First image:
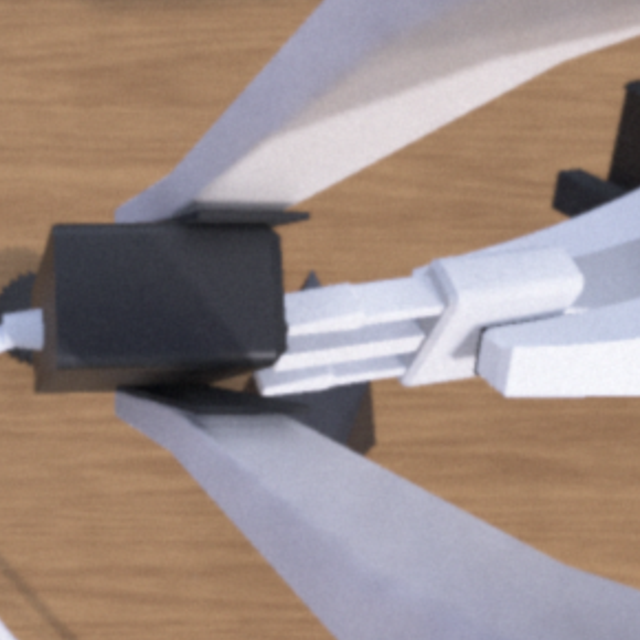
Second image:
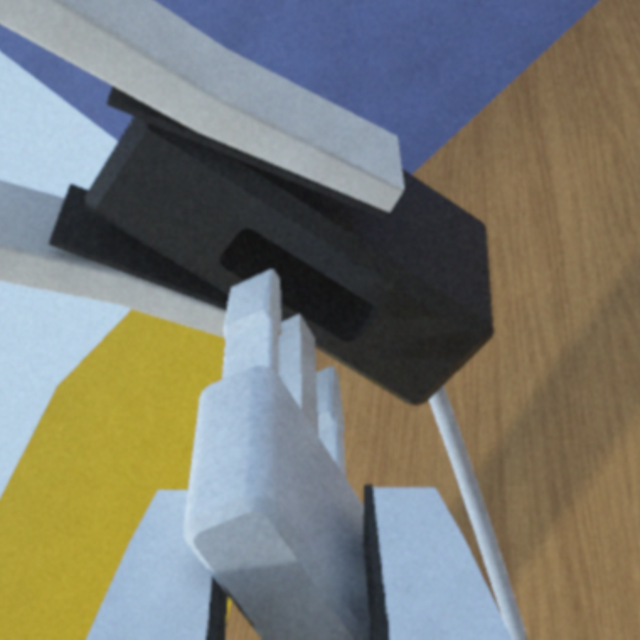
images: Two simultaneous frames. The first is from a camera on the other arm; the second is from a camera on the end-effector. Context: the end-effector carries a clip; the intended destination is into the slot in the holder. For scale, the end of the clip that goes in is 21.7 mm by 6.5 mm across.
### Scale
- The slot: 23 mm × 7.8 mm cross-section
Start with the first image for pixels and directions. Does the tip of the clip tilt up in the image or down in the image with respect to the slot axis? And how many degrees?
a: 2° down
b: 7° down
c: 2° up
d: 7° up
b
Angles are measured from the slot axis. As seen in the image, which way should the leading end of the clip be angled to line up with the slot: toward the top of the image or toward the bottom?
top
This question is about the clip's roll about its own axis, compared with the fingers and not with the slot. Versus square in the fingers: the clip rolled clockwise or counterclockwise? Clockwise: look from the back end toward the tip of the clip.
Counterclockwise
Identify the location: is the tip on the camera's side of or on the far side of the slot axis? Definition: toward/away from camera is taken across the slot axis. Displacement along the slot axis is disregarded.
Far side
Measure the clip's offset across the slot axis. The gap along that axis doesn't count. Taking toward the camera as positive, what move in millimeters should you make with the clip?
0.7 mm
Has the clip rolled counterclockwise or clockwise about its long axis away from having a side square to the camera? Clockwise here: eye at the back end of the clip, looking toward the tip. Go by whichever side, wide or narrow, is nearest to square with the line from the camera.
Clockwise
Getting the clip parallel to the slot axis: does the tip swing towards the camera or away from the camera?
Away
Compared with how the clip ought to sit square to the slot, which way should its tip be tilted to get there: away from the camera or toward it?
Away from the camera
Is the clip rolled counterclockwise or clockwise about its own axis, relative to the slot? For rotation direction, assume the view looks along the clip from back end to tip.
Clockwise
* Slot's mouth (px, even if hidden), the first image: (229, 326)
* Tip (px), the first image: (268, 347)
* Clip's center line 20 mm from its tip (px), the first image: (385, 330)
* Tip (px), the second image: (286, 333)
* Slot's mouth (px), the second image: (299, 286)
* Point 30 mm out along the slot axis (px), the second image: (268, 433)
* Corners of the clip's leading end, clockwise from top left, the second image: (229, 288), (272, 268), (339, 376), (298, 394)
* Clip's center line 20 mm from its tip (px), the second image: (285, 425)
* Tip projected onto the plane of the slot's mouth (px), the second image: (291, 306)
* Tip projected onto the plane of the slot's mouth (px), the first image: (229, 348)
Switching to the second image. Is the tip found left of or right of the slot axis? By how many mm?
Left, 0.5 mm
